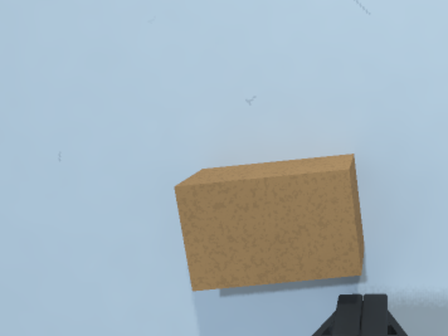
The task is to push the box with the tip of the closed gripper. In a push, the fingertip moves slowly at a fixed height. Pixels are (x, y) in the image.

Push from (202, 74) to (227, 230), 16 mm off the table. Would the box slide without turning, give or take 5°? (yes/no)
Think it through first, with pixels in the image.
In the image, it goes mostly down.
The center of mass is at (277, 218). Projected to the push's height, it's at (275, 222).
The push's line passes left of the center of mass.
Pushing down, left of the center of mass, turns it counterclockwise.
Answer: no
